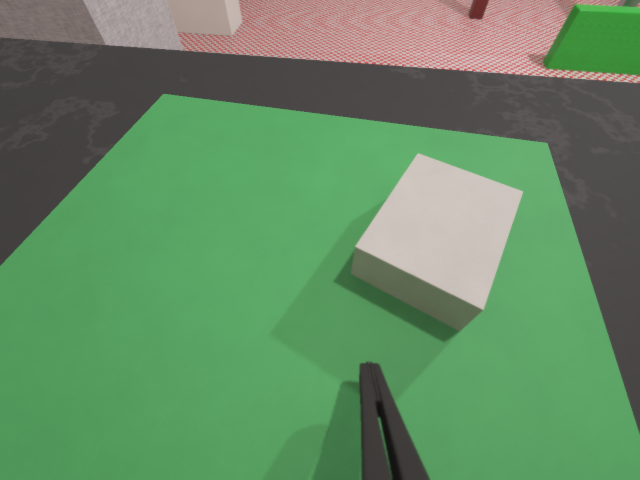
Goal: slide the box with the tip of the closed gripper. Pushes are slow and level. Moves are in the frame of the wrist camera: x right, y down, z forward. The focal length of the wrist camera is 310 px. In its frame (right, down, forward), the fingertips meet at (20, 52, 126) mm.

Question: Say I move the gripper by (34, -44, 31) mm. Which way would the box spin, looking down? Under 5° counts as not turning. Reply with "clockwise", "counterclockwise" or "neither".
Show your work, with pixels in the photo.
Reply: The push goes from (368, 369) to (426, 255).
In the photo, it goes mostly up.
The center of mass is at (436, 232).
The push's line passes through the center of mass.
Pushing up, through the center of mass, slides it with almost no turn.
Answer: neither
